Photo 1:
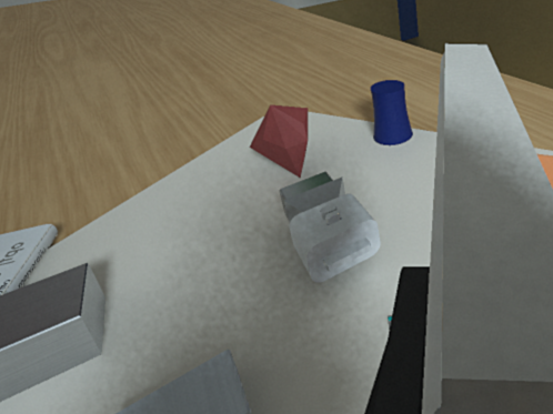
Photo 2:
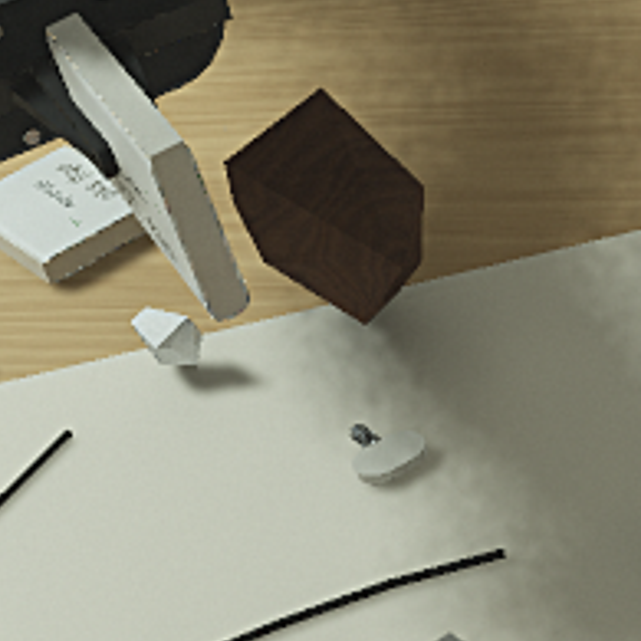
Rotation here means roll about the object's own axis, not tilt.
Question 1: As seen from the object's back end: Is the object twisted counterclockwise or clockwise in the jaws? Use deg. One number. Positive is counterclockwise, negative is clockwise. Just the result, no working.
-4
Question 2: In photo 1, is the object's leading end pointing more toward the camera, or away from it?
Away
